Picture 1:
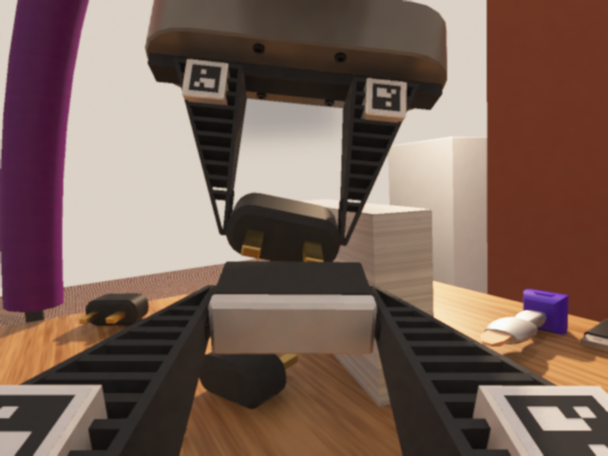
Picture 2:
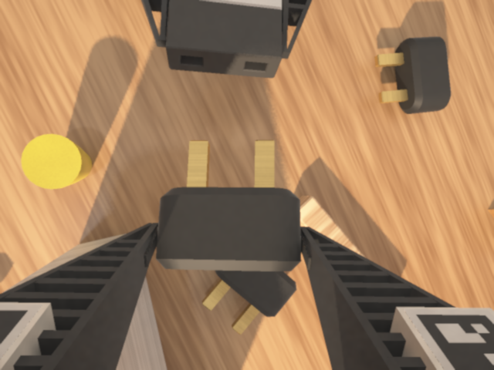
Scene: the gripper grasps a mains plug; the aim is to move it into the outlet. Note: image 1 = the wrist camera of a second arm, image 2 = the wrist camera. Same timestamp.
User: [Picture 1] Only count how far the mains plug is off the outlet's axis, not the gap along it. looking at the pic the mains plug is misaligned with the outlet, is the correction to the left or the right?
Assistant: to the right
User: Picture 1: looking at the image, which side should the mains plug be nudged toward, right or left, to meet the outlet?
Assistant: right
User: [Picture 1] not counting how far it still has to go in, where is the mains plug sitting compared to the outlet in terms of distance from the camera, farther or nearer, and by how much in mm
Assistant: farther, 4 mm
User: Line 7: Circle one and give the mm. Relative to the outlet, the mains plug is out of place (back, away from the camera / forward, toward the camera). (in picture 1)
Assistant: Back, away from the camera, 4 mm
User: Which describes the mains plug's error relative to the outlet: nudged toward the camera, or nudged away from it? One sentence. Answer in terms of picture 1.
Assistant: It's nudged away from the camera.
